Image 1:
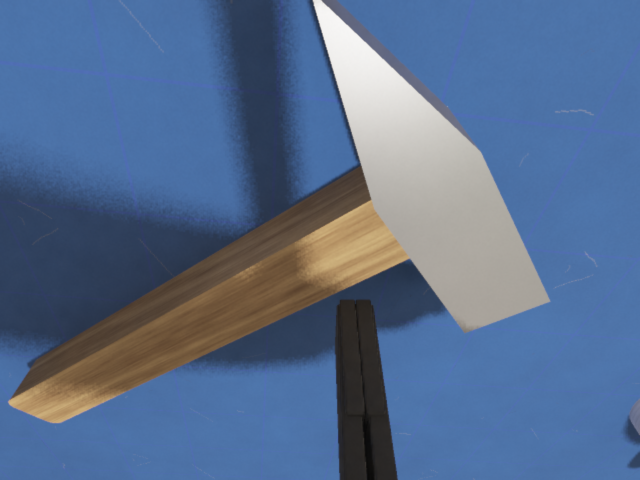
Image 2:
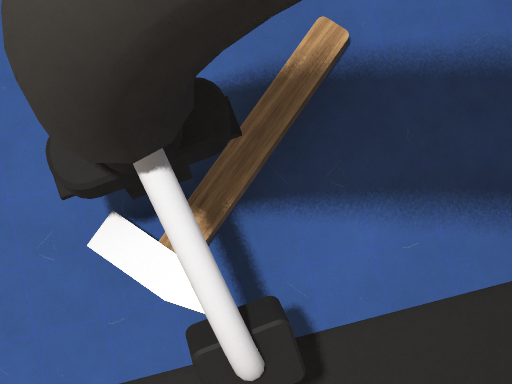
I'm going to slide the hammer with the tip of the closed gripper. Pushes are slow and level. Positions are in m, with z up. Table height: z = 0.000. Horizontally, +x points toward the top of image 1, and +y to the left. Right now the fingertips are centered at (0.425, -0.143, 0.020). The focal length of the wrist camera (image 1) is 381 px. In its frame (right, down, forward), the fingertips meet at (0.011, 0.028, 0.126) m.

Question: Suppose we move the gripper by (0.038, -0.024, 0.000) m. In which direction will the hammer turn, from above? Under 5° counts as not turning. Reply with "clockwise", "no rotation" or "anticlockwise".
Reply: anticlockwise
